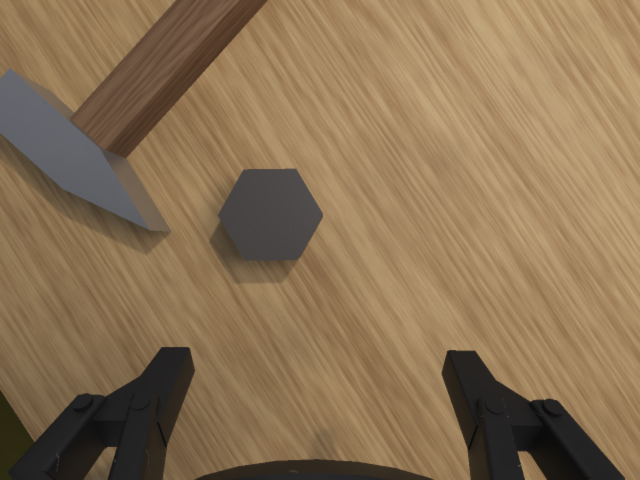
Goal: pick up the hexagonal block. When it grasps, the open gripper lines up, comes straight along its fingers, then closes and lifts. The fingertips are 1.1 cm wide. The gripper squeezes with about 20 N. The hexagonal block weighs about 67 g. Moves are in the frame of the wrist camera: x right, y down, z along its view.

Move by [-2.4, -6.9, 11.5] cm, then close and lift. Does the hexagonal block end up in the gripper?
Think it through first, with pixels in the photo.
Open fingertips: [216, 190] and [343, 192]
Their height above the table: 0.9 cm
Way in: clear.
The fingers overlap it by 2.9 cm from their tips.
Width at the pads: 6.0 cm
Once gripped, the pads press on it about 5° from head-on.
Weight: about 67 g
Center of mass: [273, 216]
The pads can hold that.
Answer: Yes.
